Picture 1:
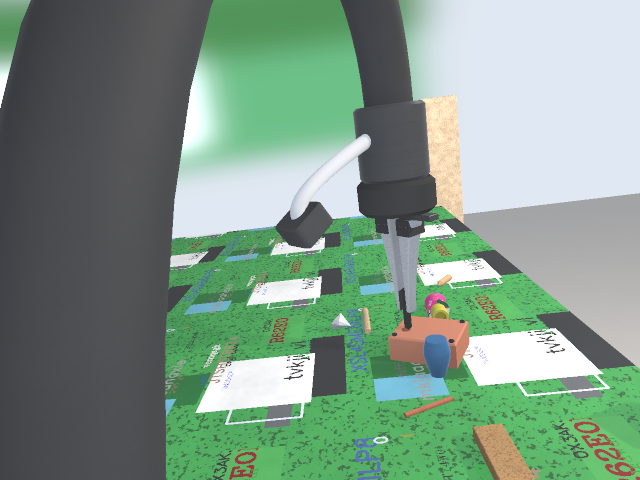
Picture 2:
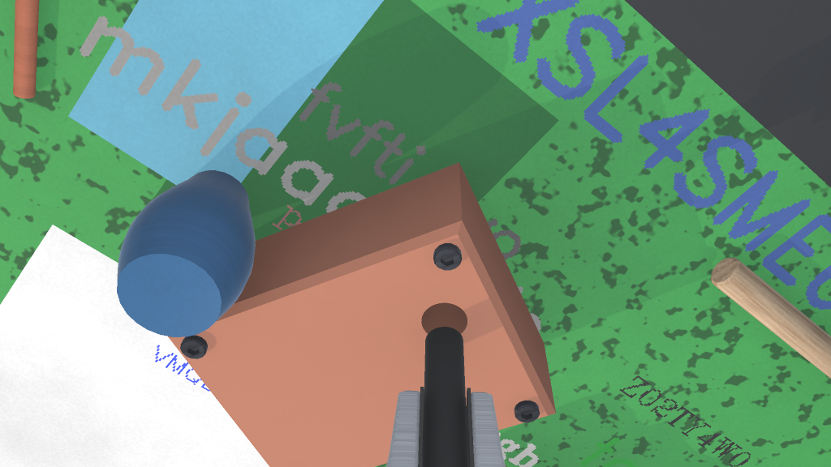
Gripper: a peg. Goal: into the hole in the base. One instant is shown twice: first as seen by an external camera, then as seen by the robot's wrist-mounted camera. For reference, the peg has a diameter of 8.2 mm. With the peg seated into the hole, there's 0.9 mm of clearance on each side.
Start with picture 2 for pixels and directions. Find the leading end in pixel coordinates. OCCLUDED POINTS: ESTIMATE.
(444, 337)
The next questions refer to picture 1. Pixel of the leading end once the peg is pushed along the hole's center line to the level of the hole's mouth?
(408, 328)
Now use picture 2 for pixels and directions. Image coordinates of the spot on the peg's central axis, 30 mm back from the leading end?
(445, 441)
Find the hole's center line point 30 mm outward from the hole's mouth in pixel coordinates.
(445, 423)
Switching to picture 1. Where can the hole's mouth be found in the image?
(405, 329)
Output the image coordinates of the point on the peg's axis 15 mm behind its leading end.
(407, 315)
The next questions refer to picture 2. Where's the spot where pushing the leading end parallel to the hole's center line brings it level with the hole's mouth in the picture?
(444, 335)
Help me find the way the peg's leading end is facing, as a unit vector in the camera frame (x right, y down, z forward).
[0.03, -0.53, 0.85]
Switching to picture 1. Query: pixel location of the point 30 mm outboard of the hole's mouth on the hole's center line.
(403, 304)
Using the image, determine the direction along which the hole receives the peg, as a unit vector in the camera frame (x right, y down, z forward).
[0.13, 0.96, 0.24]
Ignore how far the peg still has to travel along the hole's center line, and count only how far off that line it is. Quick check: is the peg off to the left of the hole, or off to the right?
It's off to the right.
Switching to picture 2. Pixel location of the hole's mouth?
(444, 321)
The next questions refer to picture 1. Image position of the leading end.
(408, 327)
